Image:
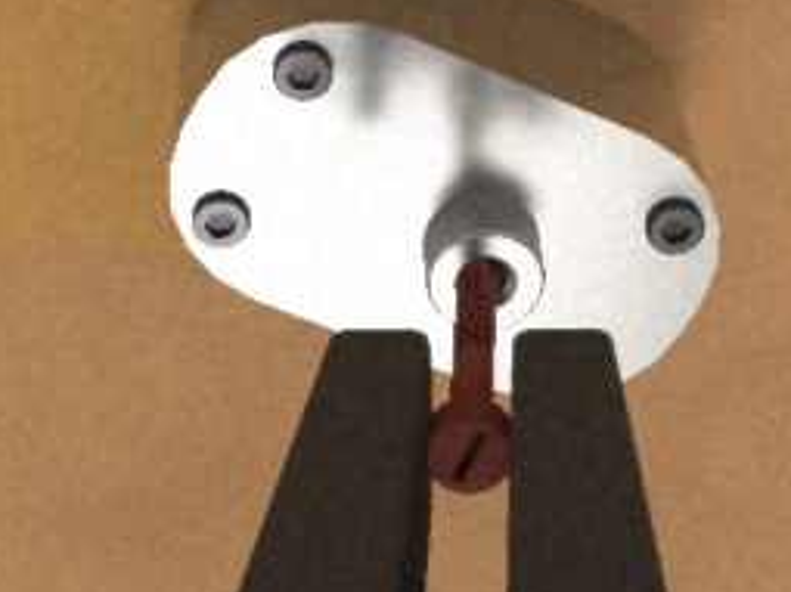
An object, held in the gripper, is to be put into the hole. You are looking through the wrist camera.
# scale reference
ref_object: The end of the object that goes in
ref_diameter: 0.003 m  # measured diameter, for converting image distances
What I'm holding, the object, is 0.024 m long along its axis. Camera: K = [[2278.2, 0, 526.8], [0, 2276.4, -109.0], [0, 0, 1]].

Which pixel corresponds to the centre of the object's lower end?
(477, 278)

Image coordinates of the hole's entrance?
(485, 283)

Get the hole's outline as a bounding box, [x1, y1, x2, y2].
[462, 264, 508, 302]

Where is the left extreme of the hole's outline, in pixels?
(463, 286)

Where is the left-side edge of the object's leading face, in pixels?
(456, 280)

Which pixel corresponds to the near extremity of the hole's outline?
(483, 264)

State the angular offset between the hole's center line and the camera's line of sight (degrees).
34°

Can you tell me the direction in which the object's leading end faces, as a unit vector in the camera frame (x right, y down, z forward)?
[0.00, -0.31, 0.95]

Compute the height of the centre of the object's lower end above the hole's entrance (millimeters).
0.3 mm

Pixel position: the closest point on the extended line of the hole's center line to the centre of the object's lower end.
(486, 286)

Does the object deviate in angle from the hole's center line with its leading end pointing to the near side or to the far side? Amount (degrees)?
far side, 7°

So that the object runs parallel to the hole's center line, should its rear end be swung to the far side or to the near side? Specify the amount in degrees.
far side, 7°

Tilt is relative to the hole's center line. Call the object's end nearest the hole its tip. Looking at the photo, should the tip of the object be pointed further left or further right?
It should be pointed further left.

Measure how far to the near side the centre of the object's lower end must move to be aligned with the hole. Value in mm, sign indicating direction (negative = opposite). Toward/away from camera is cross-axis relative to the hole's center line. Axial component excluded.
-0.8
